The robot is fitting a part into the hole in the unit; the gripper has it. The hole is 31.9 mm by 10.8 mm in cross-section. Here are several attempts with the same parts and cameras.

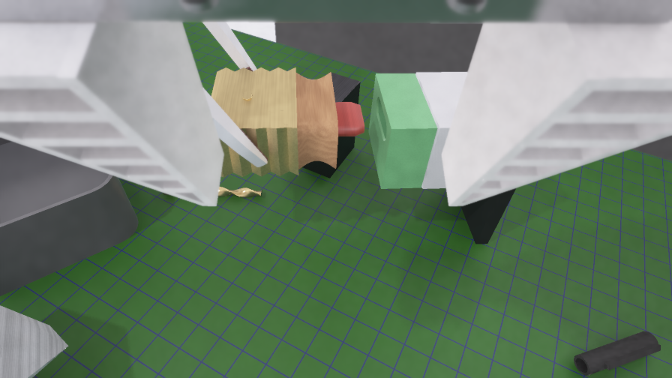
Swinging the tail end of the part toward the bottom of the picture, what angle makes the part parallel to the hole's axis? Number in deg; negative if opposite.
0
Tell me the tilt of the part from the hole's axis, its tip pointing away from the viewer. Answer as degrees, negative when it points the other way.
0
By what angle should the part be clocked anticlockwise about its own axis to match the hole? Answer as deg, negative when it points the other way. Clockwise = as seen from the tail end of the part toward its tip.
0
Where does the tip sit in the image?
(361, 118)
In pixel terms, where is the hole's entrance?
(381, 118)
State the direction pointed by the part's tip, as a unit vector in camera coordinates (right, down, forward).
[1.00, -0.03, 0.09]

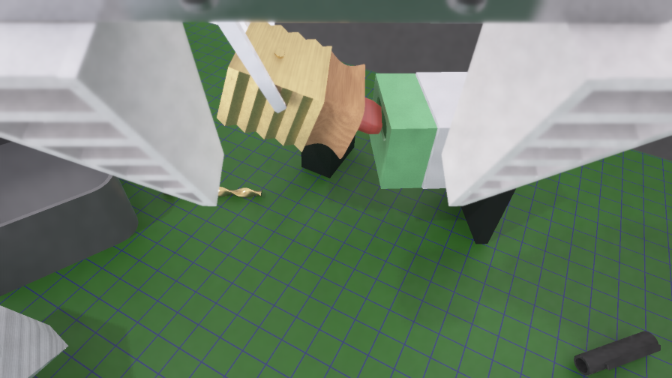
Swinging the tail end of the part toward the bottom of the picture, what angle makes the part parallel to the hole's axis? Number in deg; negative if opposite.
20
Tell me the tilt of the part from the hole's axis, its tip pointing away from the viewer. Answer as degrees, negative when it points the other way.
5
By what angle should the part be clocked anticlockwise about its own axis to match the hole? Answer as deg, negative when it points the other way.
0
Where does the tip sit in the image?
(379, 120)
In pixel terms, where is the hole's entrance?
(381, 118)
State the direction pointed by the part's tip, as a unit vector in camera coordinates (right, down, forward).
[0.93, 0.30, 0.23]

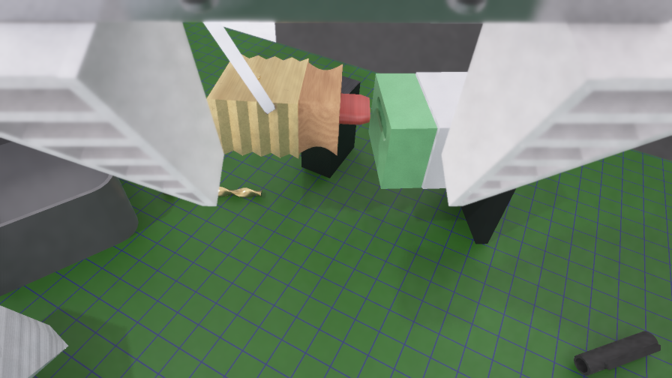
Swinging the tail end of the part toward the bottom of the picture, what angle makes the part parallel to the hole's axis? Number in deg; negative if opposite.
4
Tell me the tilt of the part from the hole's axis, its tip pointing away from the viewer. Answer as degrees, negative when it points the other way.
-6
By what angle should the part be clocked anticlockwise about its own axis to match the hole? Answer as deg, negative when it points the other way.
-7
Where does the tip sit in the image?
(369, 109)
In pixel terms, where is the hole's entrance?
(381, 118)
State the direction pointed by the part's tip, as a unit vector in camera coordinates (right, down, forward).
[1.00, 0.06, 0.00]

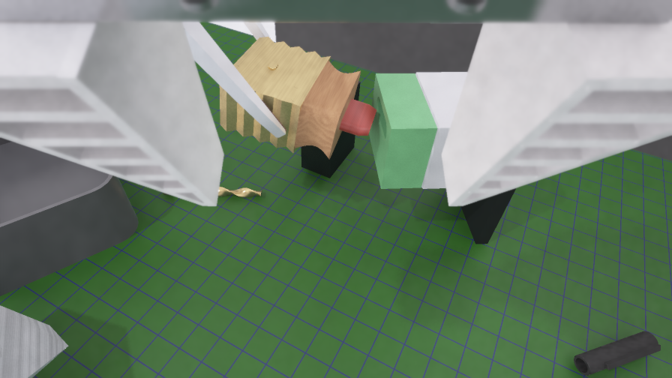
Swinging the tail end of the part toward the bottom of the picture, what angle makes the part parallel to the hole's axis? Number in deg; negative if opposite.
19
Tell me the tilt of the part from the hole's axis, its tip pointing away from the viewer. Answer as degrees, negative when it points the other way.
-11
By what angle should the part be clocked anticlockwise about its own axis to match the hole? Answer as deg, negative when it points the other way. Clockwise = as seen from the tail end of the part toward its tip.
0
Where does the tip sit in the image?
(372, 122)
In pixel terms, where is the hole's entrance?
(381, 118)
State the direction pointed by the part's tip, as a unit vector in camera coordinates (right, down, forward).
[0.95, 0.32, -0.05]

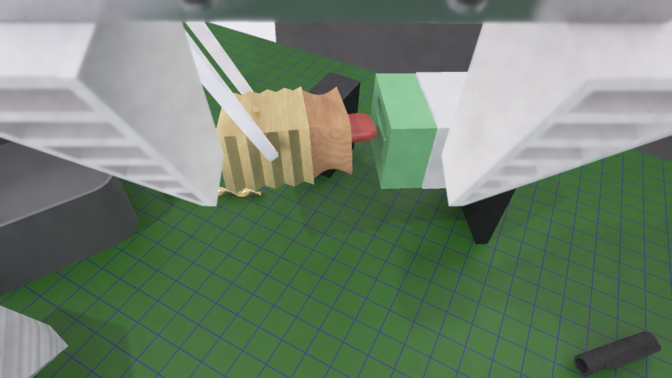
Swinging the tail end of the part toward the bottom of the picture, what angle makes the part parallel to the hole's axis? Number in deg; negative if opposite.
-5
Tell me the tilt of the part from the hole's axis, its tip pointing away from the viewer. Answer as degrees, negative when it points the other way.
1
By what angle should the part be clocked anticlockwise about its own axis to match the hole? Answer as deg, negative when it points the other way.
-12
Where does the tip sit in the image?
(372, 125)
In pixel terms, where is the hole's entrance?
(381, 118)
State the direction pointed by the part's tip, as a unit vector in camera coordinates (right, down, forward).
[0.99, -0.11, 0.09]

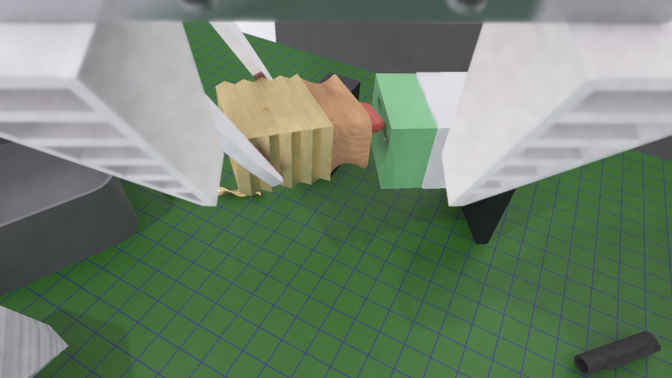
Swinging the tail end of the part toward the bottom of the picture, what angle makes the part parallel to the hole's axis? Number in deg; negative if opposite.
-7
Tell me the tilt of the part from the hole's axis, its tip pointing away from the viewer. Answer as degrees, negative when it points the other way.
15
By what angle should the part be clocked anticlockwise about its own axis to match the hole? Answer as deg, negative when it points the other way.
-6
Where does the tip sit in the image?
(375, 115)
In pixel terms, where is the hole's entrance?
(381, 118)
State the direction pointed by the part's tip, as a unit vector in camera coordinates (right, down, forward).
[0.93, -0.19, 0.31]
